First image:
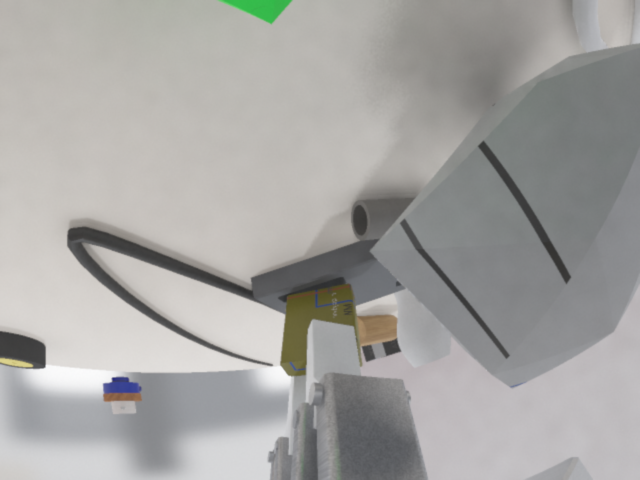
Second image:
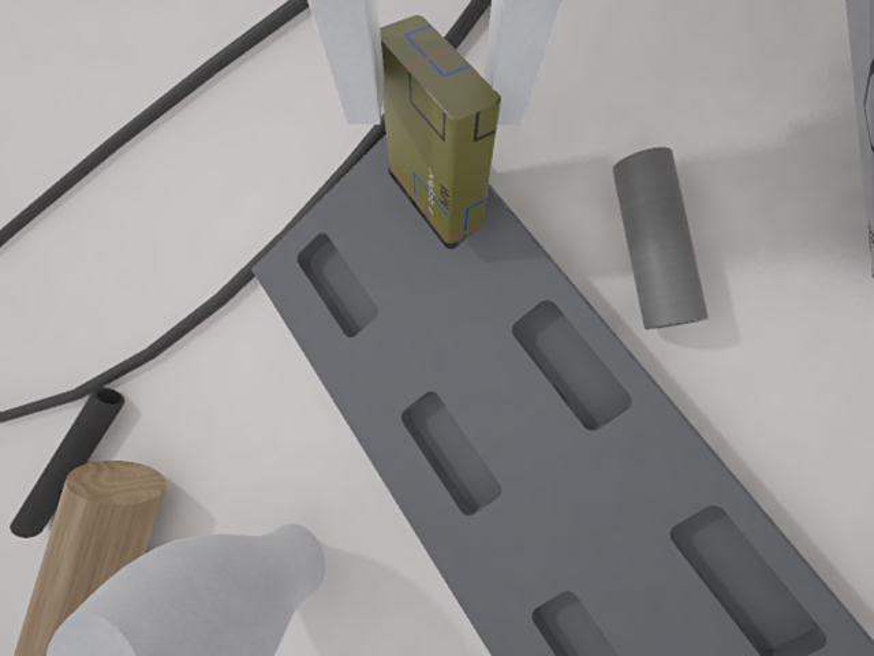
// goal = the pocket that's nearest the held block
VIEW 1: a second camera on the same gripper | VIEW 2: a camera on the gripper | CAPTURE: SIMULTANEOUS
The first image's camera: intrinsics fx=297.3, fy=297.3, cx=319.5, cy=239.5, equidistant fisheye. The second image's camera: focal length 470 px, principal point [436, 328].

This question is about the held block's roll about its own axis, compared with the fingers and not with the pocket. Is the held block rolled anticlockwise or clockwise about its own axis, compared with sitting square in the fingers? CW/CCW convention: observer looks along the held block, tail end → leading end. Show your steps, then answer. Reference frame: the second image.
Across its leading end, its midline runs from [416, 204] to [452, 187]
Square in the fingers, that would run from [413, 195] to [455, 195]
So it's rolled about 32° anticlockwise
So: Anticlockwise
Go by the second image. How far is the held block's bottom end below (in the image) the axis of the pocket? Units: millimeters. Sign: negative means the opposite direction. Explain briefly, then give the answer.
Leading end at [434, 195], pocket at [433, 193]
Gap along the axis ≈ 3.9 mm
Pushed straight in, it lands at [440, 201]
Its miss has a component of 8.4 px toward the bottom of the picture
Scale that way ≈ 4.36 px/mm
Offset = 8.4 / 4.36 = 1.9 mm
So: 1.9
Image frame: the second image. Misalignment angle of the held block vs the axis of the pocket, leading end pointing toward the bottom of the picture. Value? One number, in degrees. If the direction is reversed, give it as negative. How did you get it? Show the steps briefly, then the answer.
Leading end at [434, 195]
30 mm back along its center line: [435, 66]
If it were straight, that would be at [367, 136]
The difference has a component of 71.6 px toward the top of the picture
At about 6.13 px/mm, that's 71.6 / 6.13 = 11.7 mm
Its tail end leans asin(11.7 / 30) = 23° that way, so its leading end points toward the bottom of the picture
So: 23
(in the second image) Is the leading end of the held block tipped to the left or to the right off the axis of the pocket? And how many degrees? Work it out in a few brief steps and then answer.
Leading end at [434, 195]
30 mm back along its center line: [435, 66]
If it were straight, that would be at [367, 136]
The difference has a component of 57.9 px to the right
At about 5.85 px/mm, that's 57.9 / 5.85 = 9.9 mm
Its tail end leans asin(9.9 / 30) = 19° that way, so its leading end points to the left
So: 19° left
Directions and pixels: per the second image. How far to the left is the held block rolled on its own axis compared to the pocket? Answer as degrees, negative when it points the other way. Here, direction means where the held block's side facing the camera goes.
1
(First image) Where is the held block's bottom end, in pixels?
[321, 297]
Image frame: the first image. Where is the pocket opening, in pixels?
[312, 290]
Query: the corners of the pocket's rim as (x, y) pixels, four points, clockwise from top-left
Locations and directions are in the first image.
[276, 297], [342, 275], [347, 283], [285, 303]
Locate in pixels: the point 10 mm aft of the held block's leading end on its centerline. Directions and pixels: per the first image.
[321, 317]
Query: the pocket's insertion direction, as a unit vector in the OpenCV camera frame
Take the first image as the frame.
[-0.25, -0.86, 0.45]
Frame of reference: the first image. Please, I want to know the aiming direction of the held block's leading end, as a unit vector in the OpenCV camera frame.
[0.00, -0.57, 0.82]
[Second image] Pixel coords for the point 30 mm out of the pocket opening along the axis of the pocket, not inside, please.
[370, 136]
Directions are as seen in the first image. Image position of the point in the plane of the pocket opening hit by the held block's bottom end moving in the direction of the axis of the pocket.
[318, 288]
